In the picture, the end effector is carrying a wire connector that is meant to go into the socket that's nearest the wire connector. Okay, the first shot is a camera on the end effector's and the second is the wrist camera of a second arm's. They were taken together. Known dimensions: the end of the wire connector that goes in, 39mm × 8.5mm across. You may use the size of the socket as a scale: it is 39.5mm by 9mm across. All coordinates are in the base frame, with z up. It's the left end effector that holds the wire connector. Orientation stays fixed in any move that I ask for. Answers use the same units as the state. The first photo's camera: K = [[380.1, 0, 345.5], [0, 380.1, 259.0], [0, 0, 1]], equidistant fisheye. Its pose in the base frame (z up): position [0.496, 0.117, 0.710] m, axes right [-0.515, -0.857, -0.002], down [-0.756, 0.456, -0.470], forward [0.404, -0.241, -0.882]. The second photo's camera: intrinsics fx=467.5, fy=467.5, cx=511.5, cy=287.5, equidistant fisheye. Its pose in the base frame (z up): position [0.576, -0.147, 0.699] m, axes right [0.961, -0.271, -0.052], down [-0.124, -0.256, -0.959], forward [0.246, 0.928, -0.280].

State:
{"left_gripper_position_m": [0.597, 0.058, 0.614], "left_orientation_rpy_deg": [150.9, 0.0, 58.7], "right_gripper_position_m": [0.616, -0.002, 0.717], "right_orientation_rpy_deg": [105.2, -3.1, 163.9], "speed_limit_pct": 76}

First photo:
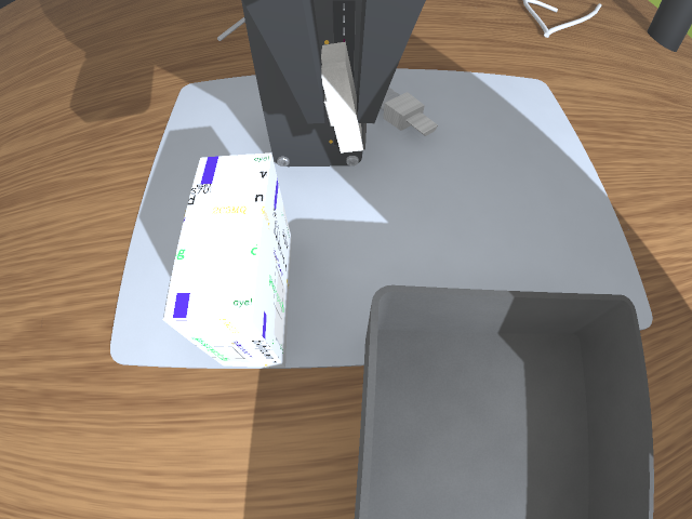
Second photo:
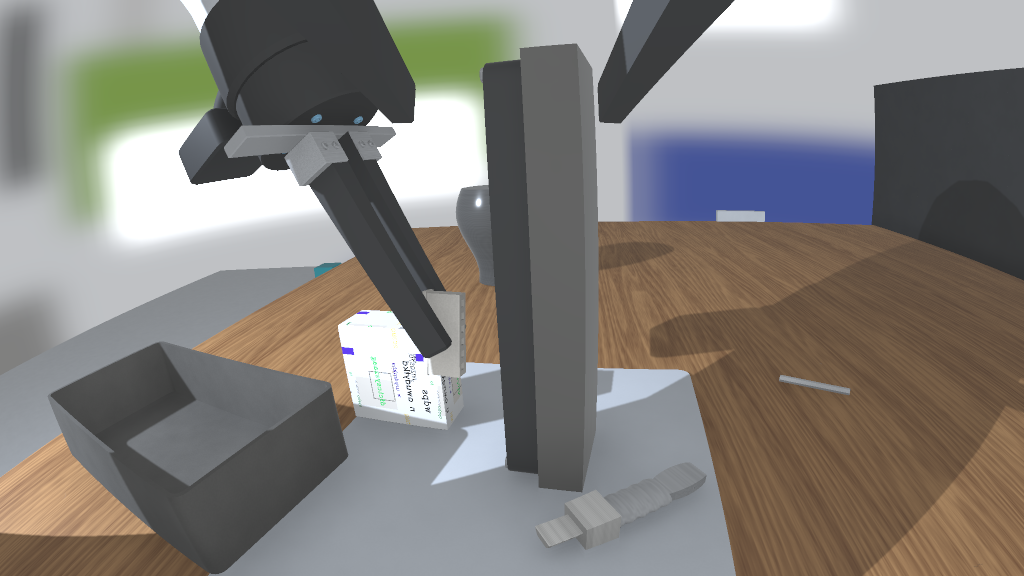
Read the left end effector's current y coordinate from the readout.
0.058 m
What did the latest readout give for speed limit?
76%
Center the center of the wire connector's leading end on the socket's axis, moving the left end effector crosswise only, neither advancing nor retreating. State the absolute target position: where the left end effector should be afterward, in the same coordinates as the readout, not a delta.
[0.597, 0.058, 0.623]
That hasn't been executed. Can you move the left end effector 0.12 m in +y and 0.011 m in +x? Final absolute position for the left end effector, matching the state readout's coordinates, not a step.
[0.608, 0.178, 0.614]
